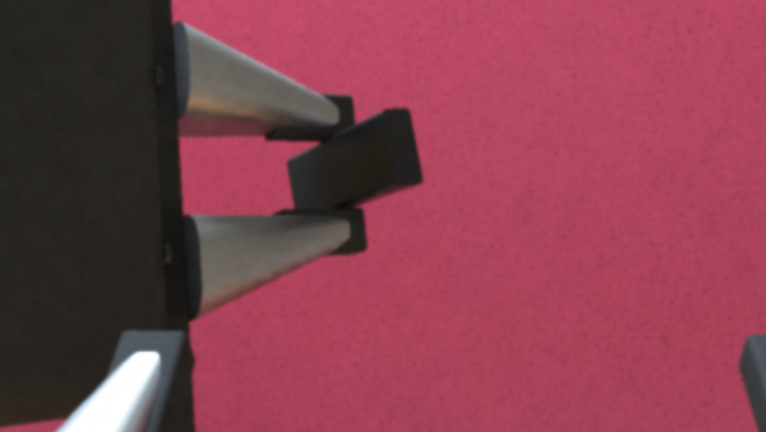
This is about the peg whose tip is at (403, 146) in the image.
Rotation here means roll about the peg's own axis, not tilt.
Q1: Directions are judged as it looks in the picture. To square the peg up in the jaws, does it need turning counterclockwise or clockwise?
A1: clockwise
